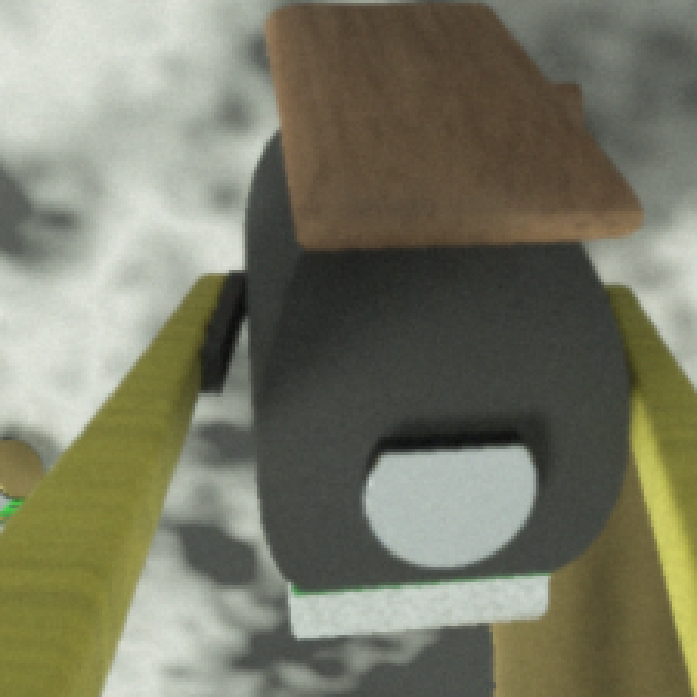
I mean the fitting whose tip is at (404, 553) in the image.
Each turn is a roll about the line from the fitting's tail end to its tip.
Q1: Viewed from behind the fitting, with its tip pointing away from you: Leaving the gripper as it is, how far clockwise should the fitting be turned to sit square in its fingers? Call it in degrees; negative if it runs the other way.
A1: 9
